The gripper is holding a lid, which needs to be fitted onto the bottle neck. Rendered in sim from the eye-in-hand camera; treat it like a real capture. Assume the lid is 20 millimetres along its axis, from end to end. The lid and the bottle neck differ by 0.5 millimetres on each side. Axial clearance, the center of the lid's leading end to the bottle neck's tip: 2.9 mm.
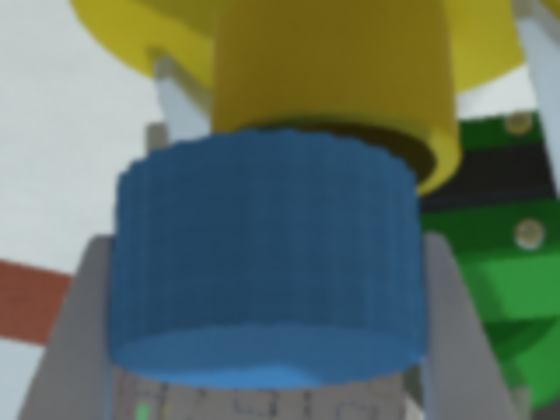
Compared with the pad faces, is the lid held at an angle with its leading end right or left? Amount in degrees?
left, 1°
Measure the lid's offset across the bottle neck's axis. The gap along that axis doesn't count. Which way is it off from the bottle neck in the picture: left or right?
Left
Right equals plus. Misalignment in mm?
-8.1 mm
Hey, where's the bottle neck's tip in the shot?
[334, 167]
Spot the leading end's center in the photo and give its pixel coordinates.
[266, 191]
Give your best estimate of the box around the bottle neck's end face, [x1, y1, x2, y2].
[214, 113, 454, 210]
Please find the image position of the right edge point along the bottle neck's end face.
[454, 166]
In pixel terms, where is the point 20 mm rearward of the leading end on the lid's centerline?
[267, 358]
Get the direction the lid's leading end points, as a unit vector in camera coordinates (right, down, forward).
[-0.01, -0.96, 0.28]
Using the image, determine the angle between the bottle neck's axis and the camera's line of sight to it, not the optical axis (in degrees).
66°
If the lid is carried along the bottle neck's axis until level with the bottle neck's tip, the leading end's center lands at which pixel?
[266, 168]
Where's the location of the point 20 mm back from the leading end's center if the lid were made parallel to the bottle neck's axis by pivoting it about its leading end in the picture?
[266, 357]
